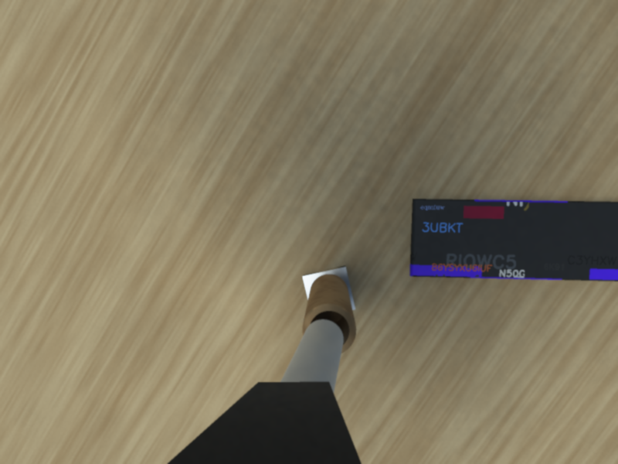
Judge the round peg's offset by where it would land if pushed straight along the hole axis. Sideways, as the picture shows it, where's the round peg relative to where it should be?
Too far left
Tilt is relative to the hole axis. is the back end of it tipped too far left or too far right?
left
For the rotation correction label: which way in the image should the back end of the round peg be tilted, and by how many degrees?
Right, 6°
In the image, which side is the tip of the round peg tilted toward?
Right
